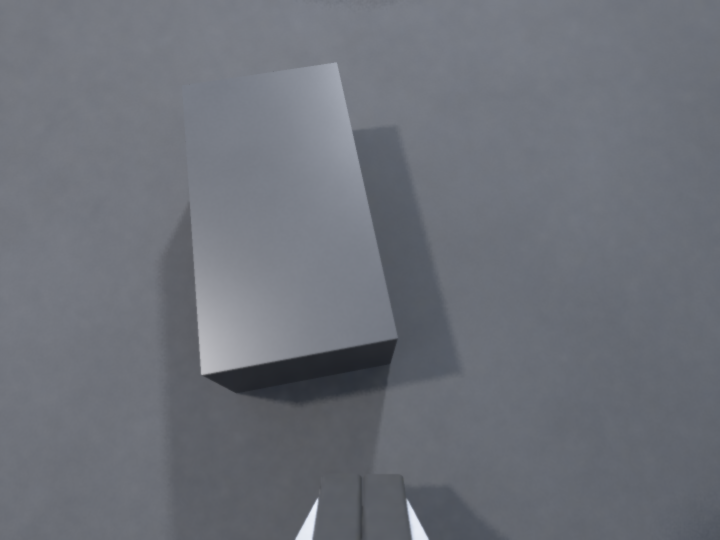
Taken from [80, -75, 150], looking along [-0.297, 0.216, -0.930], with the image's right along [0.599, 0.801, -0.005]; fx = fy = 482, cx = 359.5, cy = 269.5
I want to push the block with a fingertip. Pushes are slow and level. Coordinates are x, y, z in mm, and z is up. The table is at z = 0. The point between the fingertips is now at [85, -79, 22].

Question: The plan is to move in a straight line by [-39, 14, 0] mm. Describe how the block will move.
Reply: It slides along with almost no turn.

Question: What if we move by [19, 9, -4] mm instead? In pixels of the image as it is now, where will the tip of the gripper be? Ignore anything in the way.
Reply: [439, 531]

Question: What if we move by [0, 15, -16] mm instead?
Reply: [404, 452]
